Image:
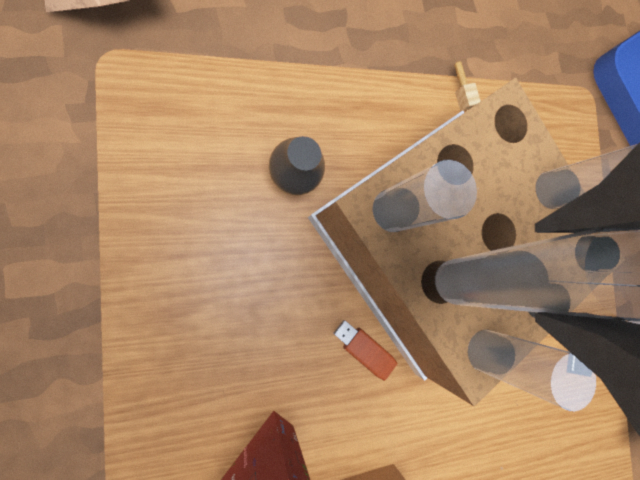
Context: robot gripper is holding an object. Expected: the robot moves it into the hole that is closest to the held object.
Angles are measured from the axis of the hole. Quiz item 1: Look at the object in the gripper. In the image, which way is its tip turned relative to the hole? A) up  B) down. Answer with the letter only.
B
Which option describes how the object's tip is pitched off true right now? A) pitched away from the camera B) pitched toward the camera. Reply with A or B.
A
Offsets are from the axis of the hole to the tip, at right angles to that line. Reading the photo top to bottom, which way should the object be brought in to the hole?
Toward the bottom
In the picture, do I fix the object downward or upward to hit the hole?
Fix it downward in the picture.
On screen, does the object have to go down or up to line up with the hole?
Down
